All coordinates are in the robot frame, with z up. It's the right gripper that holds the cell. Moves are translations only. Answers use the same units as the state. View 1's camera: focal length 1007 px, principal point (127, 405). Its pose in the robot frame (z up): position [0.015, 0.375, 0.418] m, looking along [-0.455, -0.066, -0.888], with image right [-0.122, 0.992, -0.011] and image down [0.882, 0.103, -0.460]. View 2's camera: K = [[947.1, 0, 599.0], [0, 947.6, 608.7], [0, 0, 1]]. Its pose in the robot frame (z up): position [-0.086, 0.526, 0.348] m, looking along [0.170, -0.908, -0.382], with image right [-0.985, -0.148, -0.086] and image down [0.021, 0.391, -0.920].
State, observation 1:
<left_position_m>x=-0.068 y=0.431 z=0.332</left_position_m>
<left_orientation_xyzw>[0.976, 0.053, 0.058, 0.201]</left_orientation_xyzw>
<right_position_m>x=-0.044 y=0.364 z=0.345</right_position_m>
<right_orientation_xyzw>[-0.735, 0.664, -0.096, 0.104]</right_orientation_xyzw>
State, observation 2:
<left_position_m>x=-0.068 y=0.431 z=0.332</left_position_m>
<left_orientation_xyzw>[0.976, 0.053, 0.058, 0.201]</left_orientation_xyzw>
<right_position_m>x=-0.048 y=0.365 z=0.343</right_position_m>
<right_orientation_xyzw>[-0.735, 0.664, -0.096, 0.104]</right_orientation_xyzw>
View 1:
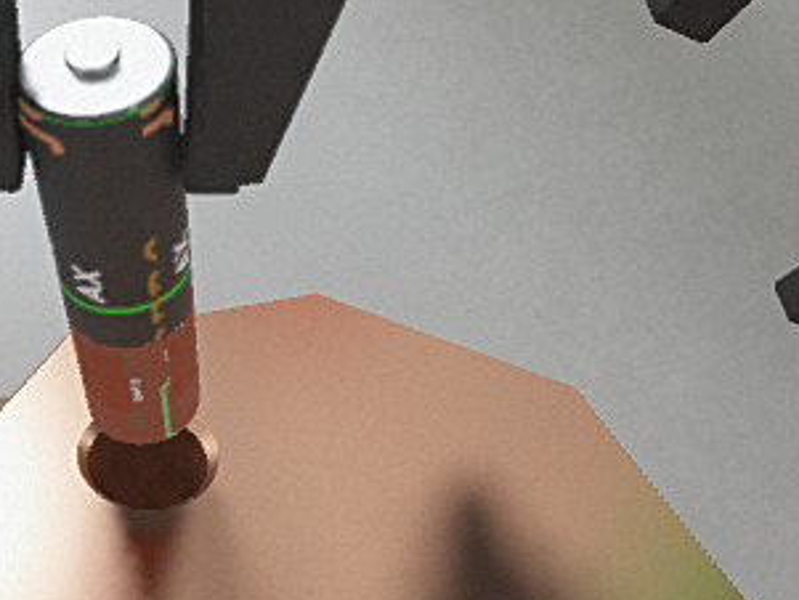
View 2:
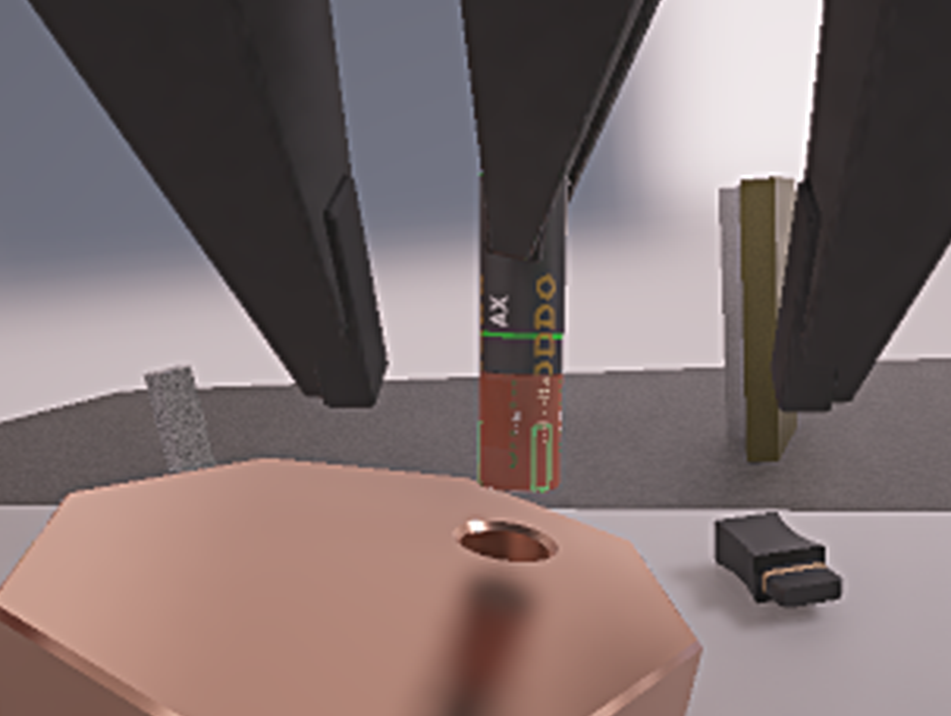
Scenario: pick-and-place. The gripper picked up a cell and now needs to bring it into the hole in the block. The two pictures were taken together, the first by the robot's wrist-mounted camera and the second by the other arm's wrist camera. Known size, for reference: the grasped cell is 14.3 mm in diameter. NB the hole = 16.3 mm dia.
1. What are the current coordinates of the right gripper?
x=-0.048 y=0.365 z=0.343
